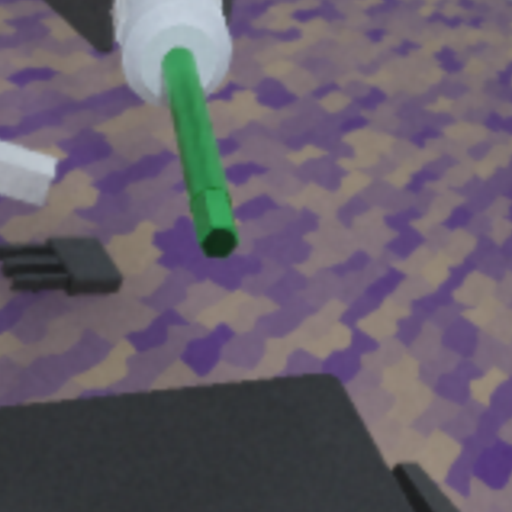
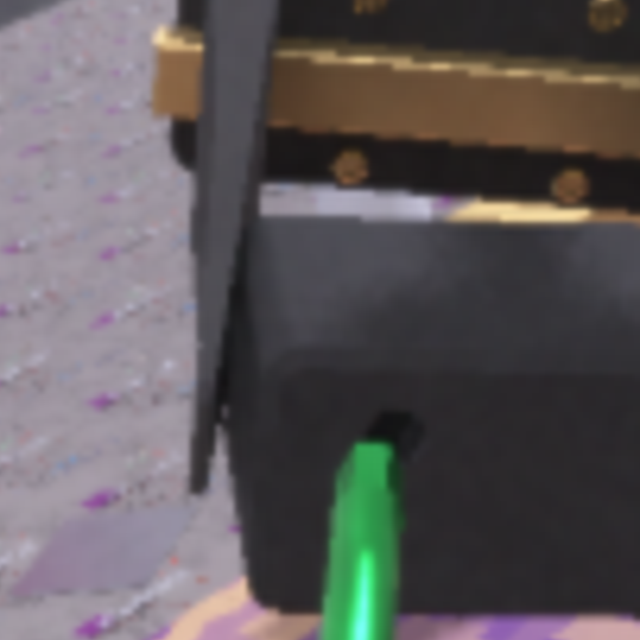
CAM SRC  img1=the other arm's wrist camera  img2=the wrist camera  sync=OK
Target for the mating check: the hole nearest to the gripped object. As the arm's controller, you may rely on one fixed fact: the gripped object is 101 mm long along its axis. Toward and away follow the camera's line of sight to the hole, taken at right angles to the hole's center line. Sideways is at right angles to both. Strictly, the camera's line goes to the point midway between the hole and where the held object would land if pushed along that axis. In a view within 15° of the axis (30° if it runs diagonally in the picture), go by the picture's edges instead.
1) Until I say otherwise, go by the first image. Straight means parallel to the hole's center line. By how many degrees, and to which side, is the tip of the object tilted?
8° to the left
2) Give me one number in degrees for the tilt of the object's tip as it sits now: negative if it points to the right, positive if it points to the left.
+8°
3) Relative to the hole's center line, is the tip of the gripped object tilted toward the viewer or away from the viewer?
toward
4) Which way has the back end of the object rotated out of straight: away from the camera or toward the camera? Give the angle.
Away from the camera, 4°
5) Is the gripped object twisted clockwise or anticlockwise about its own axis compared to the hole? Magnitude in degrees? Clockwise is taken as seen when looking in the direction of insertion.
anticlockwise, 3°
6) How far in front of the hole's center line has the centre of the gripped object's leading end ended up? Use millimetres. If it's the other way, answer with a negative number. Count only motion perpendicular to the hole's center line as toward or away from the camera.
4.9
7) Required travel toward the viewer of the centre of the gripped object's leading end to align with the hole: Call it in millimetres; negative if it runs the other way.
-4.9
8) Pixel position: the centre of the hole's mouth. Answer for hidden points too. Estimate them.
[218, 429]
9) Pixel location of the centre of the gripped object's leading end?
[219, 243]
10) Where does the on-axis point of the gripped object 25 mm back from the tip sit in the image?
[199, 156]
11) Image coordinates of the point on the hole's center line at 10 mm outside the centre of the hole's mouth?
[197, 379]
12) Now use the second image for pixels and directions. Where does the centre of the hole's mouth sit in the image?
[394, 440]
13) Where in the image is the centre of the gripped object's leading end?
[371, 470]
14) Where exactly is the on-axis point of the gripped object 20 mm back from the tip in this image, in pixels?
[363, 564]
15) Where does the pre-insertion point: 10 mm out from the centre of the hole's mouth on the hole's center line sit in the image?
[407, 478]
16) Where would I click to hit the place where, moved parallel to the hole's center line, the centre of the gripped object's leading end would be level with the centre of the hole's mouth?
[339, 359]
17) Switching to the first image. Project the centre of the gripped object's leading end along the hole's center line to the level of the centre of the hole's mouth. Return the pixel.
[283, 371]
